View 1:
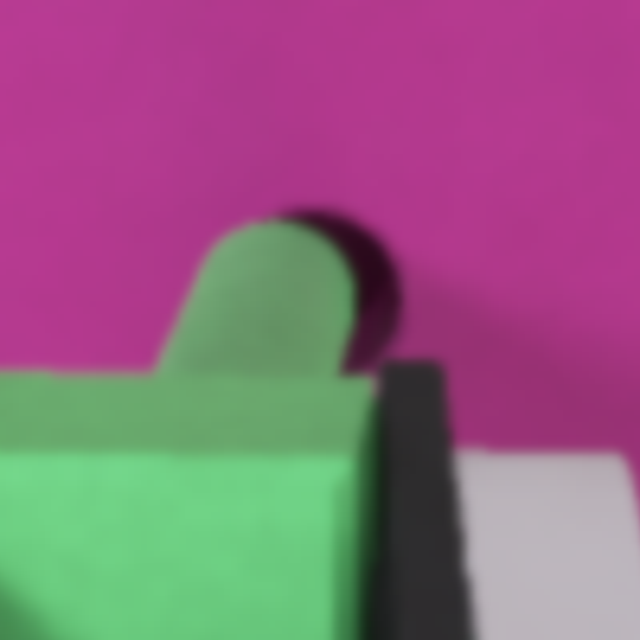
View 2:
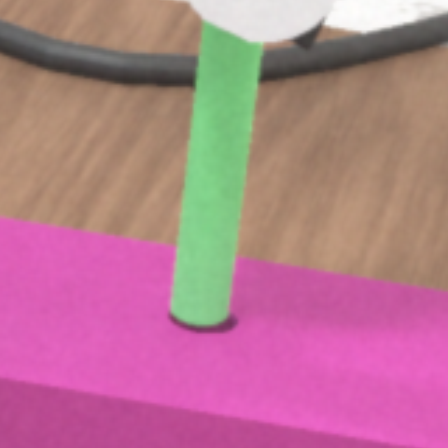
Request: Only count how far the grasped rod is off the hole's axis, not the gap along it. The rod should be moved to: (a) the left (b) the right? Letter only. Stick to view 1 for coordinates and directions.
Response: b

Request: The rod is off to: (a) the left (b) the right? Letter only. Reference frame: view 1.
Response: a

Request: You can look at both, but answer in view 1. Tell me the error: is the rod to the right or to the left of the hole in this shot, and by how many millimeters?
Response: To the left, 1 millimeter

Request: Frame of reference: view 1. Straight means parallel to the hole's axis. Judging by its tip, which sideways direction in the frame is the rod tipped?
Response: Right

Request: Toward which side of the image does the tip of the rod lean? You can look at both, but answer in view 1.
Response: Right
